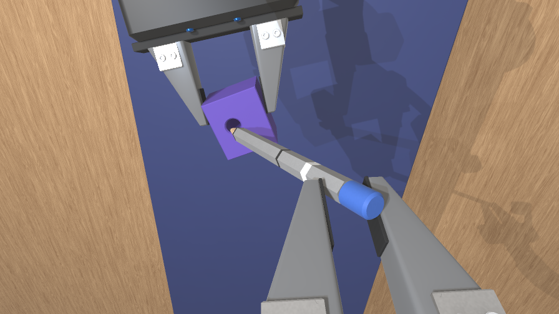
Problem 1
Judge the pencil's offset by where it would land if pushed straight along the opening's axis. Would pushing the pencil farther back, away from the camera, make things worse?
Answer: No

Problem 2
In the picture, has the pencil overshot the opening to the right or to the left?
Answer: It has overshot to the left.

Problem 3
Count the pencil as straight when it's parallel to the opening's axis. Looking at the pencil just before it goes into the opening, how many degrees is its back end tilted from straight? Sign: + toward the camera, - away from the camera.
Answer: +17°

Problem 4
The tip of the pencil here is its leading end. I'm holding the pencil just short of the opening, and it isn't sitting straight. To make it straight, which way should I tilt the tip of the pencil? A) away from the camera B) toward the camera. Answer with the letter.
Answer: B

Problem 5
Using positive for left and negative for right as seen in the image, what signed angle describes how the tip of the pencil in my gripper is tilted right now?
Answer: 23°

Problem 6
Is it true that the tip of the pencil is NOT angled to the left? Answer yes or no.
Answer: no

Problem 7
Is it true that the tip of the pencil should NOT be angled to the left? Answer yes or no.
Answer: yes
